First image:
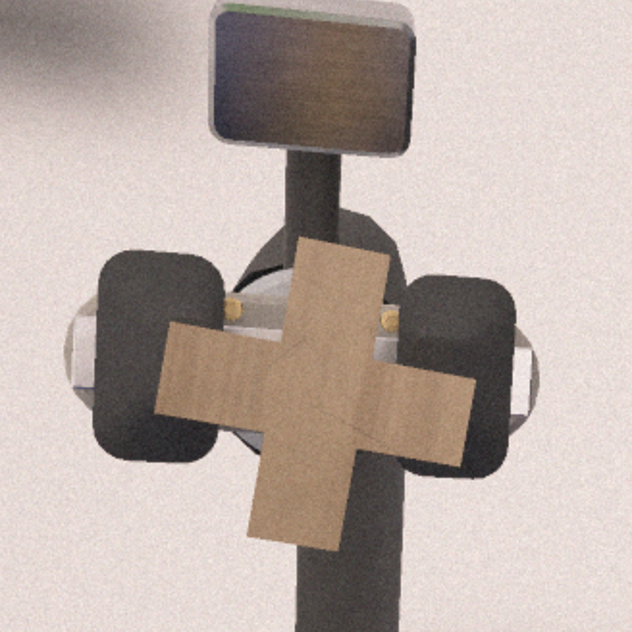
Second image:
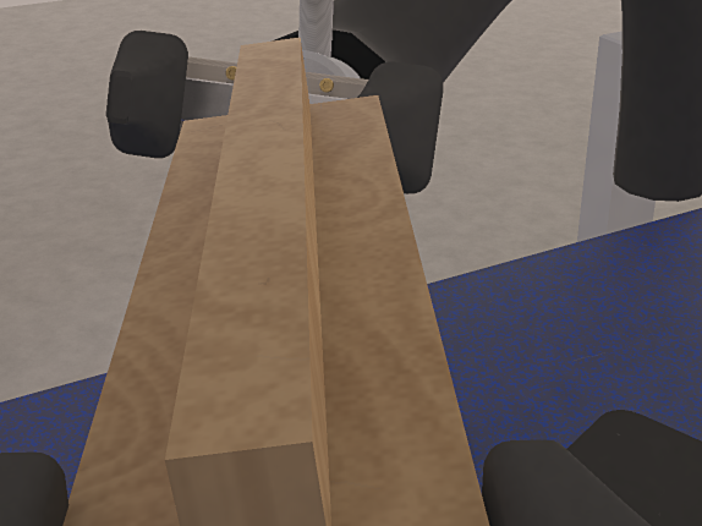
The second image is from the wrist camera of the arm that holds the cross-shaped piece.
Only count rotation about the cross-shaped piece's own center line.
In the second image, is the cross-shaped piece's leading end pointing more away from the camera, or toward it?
Away

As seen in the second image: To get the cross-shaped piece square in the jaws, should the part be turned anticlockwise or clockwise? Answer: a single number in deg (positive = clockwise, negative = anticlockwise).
7

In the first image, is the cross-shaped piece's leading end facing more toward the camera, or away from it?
Toward
